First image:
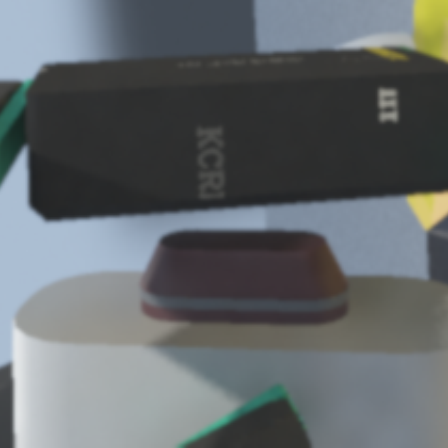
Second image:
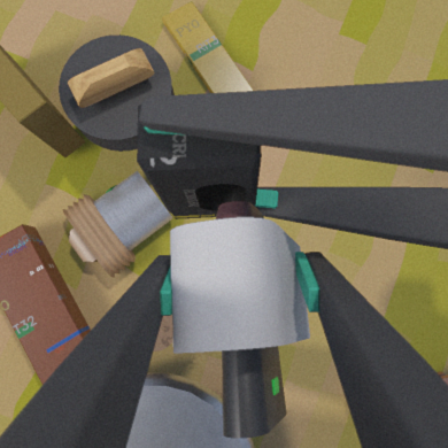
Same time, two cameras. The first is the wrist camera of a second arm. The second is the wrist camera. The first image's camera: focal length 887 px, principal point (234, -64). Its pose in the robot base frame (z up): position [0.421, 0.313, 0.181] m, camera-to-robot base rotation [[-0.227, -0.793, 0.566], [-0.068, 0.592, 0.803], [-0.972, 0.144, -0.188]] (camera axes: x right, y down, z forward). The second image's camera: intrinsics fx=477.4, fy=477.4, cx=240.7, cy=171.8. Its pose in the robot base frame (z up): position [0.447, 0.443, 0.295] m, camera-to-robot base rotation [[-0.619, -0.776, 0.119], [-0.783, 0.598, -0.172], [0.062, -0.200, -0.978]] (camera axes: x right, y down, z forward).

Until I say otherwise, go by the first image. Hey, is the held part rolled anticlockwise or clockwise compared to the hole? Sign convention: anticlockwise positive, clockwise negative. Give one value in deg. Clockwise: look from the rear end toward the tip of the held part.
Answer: 15

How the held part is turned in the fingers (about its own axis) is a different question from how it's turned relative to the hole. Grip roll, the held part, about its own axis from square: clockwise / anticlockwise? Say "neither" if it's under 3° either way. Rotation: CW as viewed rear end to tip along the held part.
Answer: Anticlockwise

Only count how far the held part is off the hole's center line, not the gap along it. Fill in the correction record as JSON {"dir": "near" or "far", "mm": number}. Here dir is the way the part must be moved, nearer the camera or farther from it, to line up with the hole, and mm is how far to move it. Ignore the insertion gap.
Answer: {"dir": "far", "mm": 6}

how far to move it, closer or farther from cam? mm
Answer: farther, 6 mm

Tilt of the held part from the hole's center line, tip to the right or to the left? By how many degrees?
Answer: 0°

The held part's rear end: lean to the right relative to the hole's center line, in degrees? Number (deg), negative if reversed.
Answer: 0

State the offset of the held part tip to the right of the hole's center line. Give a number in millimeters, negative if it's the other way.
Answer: -3
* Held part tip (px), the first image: (242, 239)
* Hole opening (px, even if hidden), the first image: (264, 188)
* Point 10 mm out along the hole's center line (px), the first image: (267, 262)
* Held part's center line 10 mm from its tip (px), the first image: (244, 318)
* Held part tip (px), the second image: (241, 210)
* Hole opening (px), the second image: (221, 198)
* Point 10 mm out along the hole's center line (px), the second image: (222, 233)
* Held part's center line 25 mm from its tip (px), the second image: (248, 304)
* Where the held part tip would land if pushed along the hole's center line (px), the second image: (241, 194)
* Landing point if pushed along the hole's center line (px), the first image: (240, 201)

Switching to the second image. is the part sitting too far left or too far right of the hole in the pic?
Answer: too far right

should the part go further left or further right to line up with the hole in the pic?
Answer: further left
